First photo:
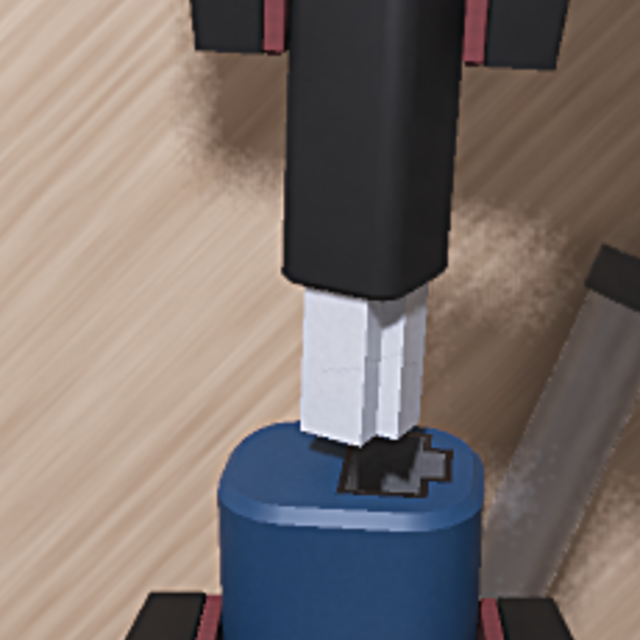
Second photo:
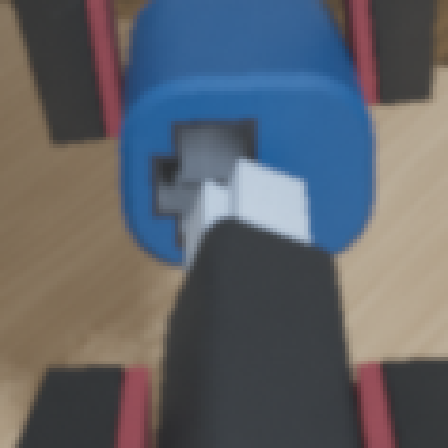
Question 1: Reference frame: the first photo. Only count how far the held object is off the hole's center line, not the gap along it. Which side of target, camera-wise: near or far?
Far.

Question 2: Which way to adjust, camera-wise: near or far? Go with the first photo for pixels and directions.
Near.

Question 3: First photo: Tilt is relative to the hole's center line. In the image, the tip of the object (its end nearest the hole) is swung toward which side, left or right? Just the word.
left

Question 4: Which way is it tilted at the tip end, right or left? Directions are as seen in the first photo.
left

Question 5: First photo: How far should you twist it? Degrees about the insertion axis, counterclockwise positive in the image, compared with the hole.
+23

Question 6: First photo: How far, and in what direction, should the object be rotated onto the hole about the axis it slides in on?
23 degrees counterclockwise

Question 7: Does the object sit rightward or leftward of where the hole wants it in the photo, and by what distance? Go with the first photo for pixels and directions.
Leftward, 2.9 mm
